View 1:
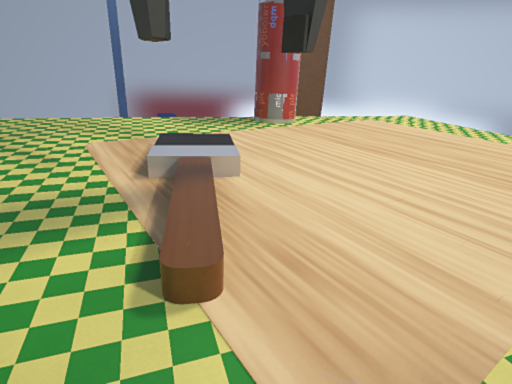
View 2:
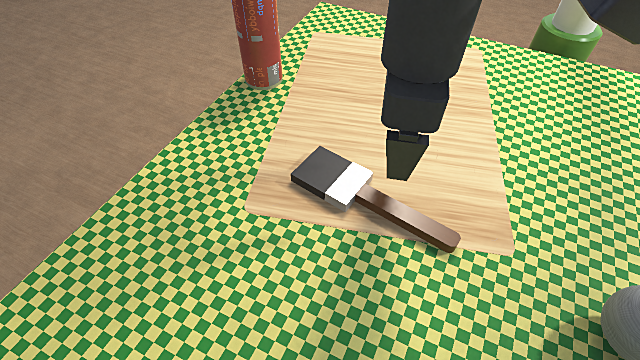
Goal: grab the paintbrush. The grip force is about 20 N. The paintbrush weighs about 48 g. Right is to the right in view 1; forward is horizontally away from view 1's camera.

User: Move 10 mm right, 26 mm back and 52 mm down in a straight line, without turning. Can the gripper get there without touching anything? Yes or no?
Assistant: Yes
